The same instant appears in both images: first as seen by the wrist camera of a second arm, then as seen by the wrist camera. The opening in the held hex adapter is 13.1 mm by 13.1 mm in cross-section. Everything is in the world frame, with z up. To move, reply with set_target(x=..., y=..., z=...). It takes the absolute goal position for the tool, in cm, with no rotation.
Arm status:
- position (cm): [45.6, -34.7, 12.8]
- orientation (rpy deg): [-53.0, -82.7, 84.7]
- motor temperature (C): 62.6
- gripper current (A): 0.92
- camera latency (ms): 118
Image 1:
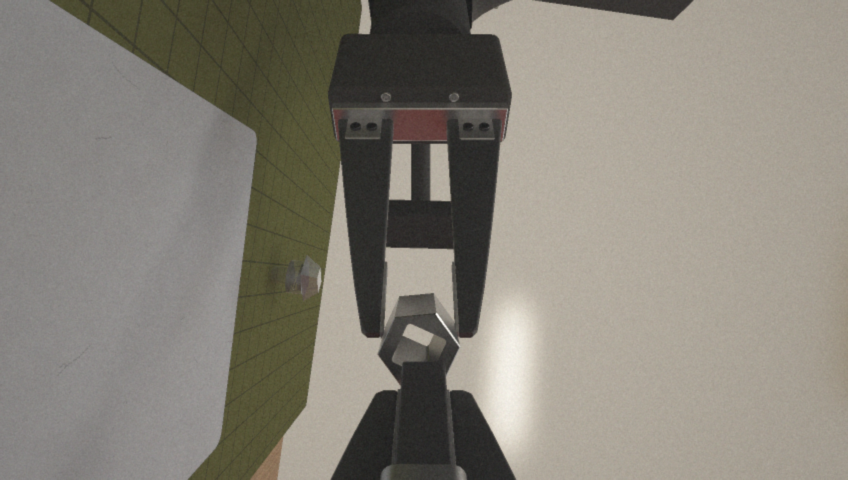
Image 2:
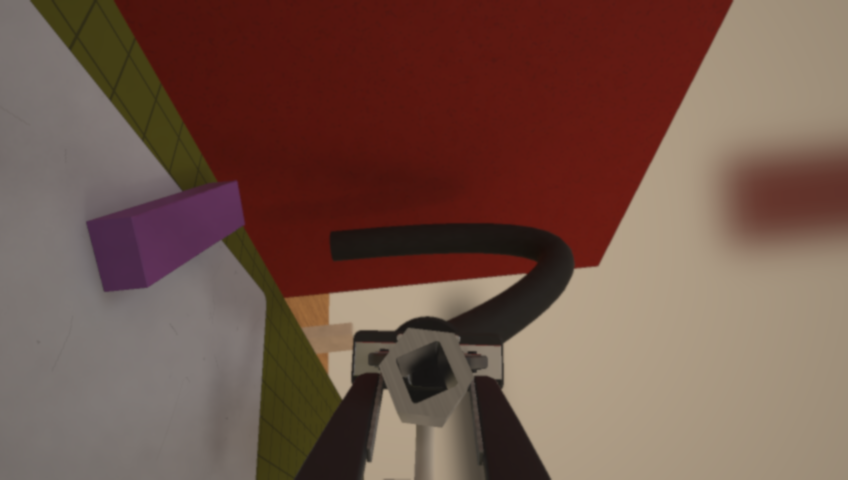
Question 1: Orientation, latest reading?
[-53.0, -82.7, 84.7]
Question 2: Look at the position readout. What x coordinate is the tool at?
45.6 cm
